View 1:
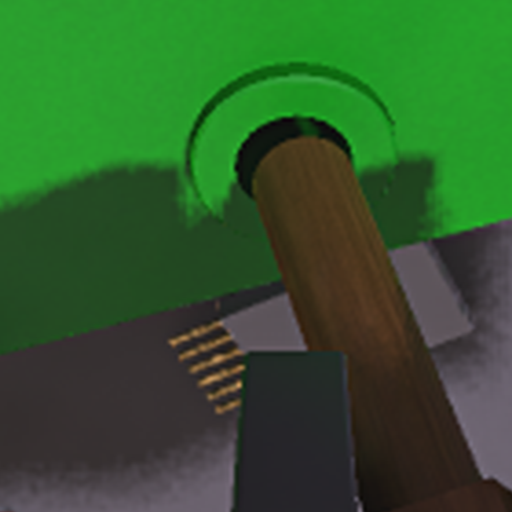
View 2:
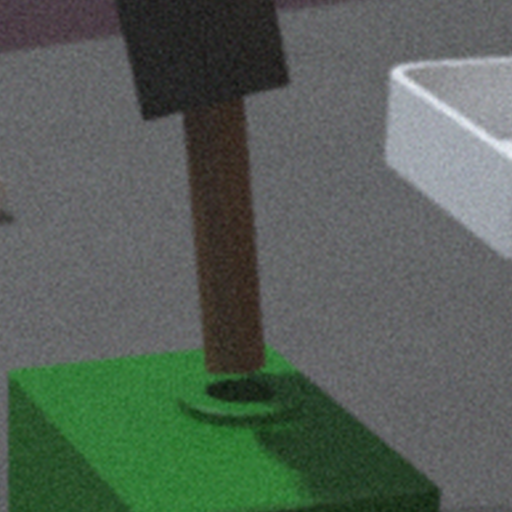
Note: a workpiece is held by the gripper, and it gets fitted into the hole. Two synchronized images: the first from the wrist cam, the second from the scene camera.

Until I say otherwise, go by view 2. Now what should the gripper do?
Swing the workpiece's rear end 7° to the right and 6° toward the viewer, pivoting on its leading end. Move the workpiece 1 mm to the right. Then slide it straight in.
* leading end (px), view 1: x=302, y=182
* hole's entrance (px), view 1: x=293, y=164
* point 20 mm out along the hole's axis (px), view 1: x=312, y=303
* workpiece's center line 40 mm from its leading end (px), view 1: x=402, y=443
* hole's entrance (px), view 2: x=240, y=390
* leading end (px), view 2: x=235, y=367
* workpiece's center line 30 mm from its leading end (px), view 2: x=219, y=174
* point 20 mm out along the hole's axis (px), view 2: x=244, y=266
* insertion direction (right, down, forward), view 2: [0.01, 0.90, 0.44]
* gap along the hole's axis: 4 mm
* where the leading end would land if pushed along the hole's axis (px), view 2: x=234, y=389
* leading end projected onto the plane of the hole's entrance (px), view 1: x=299, y=157

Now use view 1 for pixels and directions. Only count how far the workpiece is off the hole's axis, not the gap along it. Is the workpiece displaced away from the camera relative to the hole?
No
